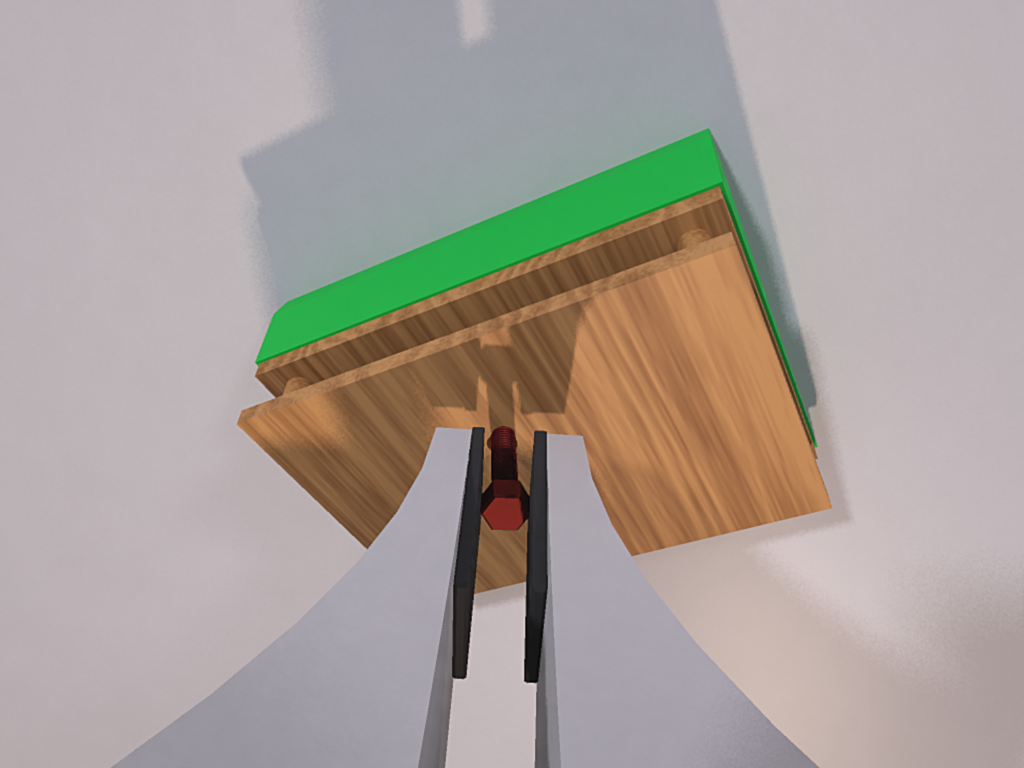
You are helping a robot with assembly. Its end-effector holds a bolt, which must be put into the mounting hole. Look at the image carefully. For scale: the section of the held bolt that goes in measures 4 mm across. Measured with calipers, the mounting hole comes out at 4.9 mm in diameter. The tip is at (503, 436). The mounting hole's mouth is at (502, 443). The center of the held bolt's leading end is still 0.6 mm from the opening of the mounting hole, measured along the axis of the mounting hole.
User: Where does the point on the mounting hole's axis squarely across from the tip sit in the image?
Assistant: (501, 446)
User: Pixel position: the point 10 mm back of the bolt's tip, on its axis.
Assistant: (504, 474)
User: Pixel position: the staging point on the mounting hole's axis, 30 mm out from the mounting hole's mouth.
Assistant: (490, 612)
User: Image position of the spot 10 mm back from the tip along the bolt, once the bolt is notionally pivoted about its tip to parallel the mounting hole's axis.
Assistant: (499, 486)
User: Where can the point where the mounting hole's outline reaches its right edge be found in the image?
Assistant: (517, 444)
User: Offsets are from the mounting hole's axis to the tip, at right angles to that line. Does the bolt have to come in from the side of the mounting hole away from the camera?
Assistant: No
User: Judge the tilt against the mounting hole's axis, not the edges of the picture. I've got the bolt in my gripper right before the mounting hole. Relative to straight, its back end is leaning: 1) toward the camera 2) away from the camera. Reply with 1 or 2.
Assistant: 1
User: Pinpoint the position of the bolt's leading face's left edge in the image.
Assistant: (490, 435)
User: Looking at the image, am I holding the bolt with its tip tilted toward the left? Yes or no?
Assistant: Yes
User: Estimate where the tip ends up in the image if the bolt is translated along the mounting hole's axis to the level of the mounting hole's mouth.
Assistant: (503, 433)
